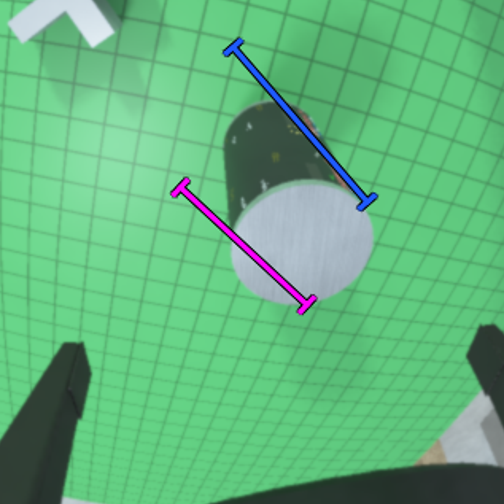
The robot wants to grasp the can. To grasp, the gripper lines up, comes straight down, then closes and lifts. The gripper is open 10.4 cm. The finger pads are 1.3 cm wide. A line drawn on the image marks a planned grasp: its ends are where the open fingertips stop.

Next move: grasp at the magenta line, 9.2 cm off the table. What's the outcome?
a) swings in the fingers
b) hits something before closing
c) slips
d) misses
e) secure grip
c
